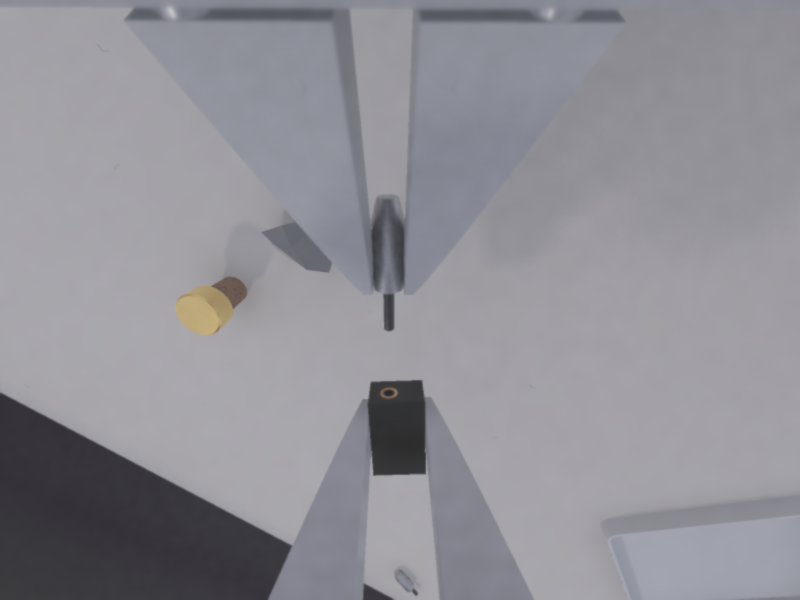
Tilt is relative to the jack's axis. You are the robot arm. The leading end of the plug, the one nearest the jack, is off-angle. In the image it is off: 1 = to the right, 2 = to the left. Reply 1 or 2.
2
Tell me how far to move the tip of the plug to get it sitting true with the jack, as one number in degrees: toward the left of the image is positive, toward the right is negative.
-2°
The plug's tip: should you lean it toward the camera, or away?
toward
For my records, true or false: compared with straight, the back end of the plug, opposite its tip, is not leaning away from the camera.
True
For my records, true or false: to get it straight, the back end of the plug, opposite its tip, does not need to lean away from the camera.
False
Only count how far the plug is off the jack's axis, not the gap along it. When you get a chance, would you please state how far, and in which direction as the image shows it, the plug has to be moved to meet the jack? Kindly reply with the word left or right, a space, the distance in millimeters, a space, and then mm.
left 1.4 mm
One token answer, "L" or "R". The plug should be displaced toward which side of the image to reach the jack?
L
